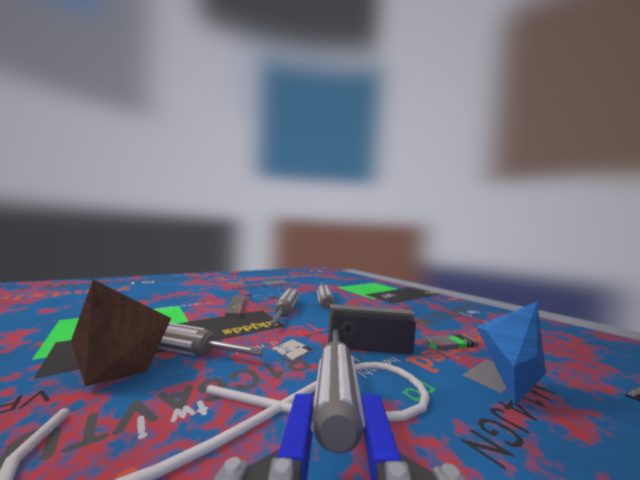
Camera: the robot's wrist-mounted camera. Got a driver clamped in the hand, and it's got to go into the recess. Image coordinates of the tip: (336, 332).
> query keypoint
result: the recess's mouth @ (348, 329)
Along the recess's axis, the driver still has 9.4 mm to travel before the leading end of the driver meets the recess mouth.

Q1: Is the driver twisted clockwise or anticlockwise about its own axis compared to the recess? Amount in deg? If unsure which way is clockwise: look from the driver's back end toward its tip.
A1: Unclear from this view: somewhere between 17.0 degrees clockwise and 21.0 degrees anticlockwise. A closer look or another angle would help.
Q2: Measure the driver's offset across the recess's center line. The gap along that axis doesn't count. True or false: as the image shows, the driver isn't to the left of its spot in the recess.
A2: False
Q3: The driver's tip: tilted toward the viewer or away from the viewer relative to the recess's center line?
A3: away
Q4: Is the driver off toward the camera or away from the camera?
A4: toward the camera
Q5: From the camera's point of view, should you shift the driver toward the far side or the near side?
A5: The far side
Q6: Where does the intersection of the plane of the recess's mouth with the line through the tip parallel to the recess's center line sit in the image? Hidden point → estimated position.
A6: (335, 328)
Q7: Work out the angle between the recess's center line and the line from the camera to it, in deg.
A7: 21.6
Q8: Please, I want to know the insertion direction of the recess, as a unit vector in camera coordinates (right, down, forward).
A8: [0.06, -0.05, 1.00]
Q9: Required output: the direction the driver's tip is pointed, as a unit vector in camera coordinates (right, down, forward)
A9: [0.06, 0.03, 1.00]
